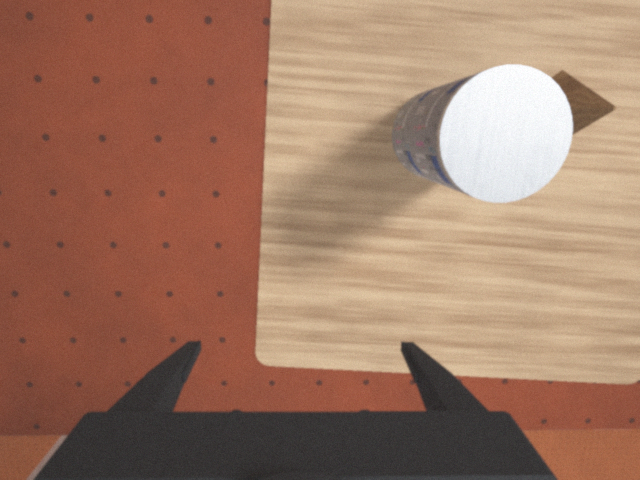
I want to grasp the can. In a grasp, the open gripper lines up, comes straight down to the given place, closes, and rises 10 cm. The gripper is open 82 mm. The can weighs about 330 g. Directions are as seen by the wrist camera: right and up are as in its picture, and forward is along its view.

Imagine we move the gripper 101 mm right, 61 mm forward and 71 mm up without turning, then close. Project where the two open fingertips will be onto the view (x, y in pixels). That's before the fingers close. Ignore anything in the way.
(415, 189) and (561, 191)

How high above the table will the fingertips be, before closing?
103 mm

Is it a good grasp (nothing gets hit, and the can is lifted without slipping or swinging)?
No.

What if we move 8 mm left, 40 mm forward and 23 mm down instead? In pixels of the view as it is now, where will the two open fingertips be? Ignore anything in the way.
(207, 372) and (370, 372)
